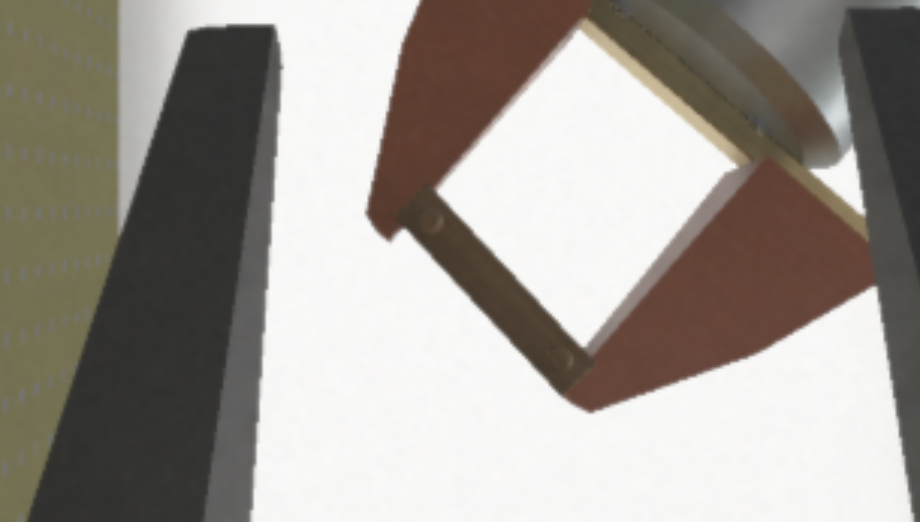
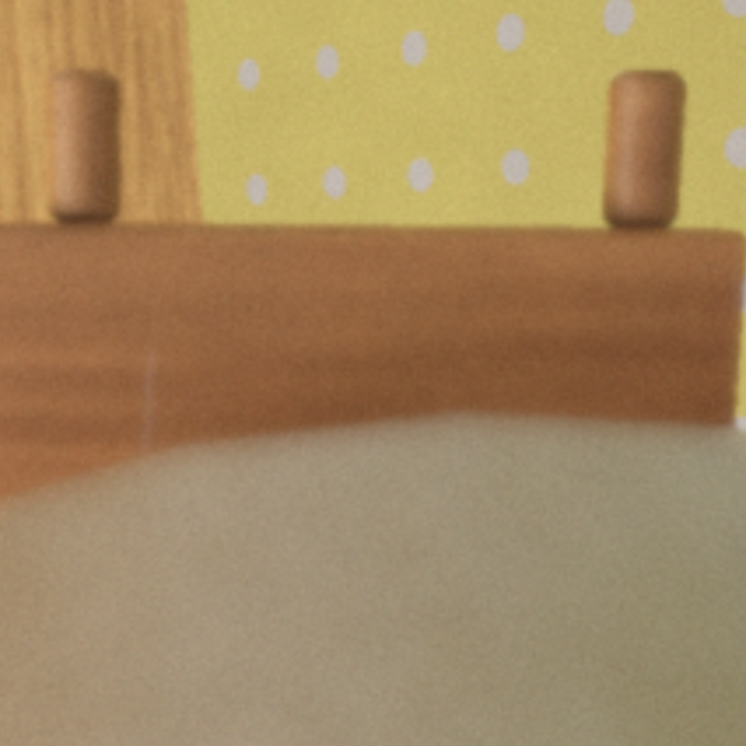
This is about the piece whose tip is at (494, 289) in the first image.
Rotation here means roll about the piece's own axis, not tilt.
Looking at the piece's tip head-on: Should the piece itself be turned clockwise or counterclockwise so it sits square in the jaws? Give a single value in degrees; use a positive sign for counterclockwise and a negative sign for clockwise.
+6
